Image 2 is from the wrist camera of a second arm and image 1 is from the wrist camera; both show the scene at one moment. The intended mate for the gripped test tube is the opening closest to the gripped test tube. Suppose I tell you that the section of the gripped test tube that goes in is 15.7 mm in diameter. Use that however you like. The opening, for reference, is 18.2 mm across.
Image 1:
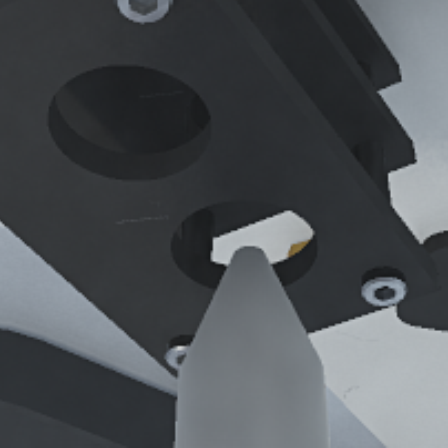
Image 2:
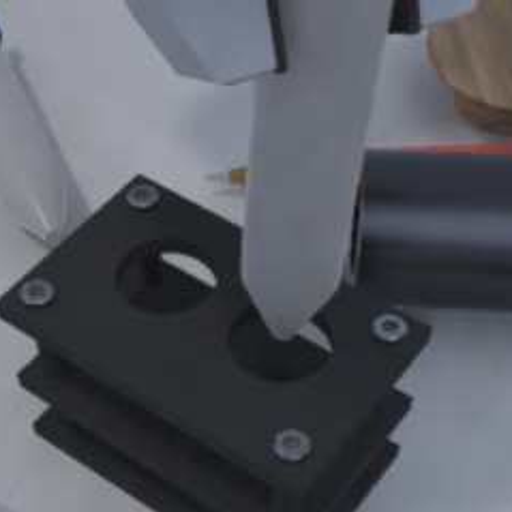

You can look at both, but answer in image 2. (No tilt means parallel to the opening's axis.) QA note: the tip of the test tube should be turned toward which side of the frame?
Right

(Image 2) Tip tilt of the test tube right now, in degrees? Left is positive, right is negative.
+2°

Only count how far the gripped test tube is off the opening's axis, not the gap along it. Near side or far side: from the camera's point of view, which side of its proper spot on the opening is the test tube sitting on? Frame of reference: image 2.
Far side

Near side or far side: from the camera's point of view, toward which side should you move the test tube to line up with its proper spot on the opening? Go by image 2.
Near side
